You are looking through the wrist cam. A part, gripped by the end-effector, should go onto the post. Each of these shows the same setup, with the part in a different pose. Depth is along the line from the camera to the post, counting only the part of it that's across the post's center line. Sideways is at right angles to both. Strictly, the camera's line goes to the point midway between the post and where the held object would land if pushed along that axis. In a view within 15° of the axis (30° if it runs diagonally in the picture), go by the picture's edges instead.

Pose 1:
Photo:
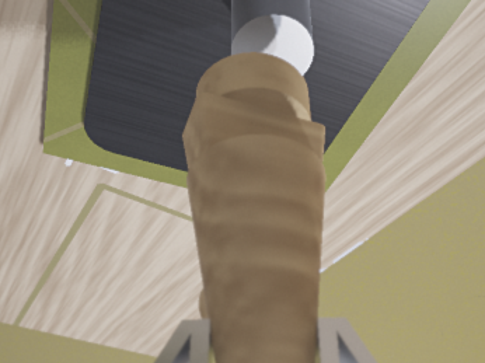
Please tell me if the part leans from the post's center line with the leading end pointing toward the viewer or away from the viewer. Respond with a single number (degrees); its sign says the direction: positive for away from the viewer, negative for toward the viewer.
-3

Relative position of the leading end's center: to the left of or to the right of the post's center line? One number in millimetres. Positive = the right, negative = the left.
-4.5

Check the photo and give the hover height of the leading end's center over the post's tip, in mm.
16.0

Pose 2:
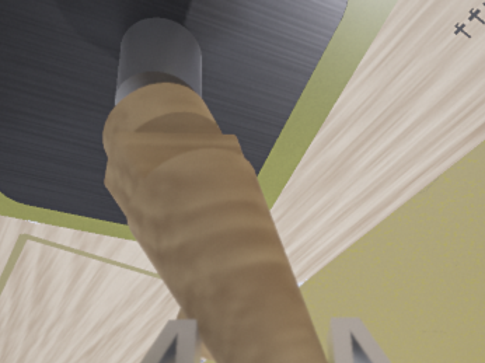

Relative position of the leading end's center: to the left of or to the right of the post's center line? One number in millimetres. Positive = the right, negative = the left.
-0.1

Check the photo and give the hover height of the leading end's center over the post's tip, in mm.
6.9

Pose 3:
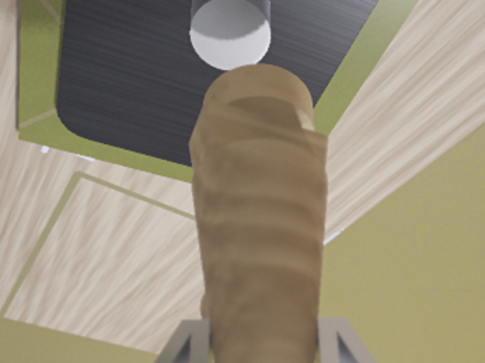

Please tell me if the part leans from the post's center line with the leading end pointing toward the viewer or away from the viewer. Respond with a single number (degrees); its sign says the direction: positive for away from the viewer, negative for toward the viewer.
0

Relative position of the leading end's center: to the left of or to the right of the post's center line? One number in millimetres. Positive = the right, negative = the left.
6.1

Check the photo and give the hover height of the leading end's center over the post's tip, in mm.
23.0

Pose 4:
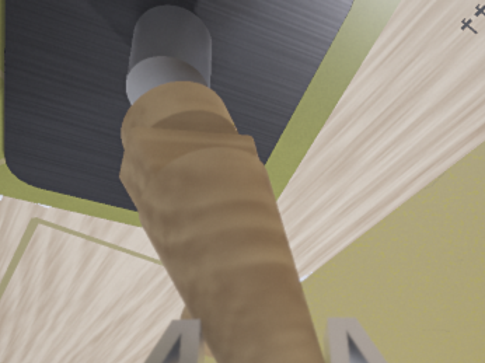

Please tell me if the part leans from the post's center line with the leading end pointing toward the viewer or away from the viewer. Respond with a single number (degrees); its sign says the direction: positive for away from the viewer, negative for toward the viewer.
5

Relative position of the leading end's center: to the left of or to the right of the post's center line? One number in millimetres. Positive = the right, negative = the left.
2.2

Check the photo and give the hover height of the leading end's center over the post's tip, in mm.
11.2

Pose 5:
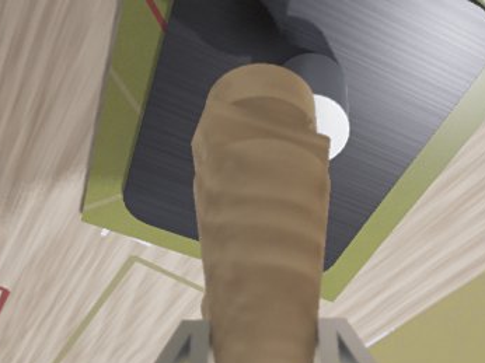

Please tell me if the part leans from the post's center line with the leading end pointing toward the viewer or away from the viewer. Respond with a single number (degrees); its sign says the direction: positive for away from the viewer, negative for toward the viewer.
-10

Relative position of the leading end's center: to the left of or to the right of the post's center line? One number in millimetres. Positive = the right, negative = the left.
-10.8

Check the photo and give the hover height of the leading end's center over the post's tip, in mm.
6.3

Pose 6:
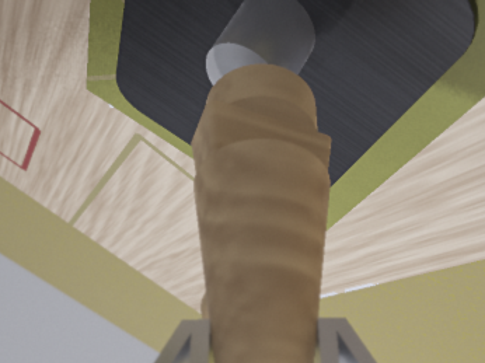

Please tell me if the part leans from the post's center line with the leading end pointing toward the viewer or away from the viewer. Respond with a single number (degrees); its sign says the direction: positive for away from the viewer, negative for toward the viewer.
17

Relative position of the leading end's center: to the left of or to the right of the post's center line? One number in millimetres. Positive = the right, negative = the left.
6.2

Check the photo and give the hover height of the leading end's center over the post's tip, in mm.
5.2

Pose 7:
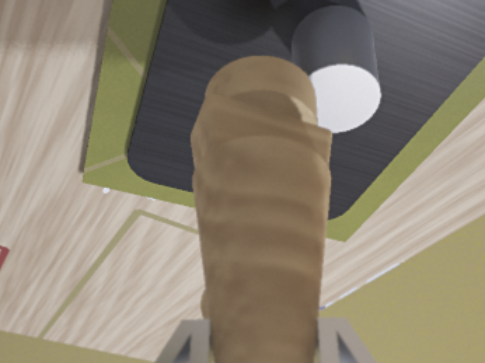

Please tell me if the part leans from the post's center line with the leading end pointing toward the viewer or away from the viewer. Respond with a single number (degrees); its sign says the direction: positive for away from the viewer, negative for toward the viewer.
0

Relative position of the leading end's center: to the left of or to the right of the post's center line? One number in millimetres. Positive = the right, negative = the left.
-15.9

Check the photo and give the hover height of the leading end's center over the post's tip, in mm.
2.4

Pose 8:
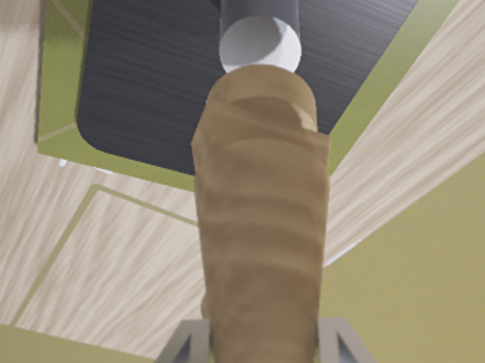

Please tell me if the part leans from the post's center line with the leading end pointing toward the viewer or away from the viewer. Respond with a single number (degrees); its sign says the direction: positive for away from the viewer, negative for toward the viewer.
0

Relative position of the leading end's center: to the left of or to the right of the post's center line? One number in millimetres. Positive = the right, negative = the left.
0.0

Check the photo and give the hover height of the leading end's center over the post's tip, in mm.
17.5
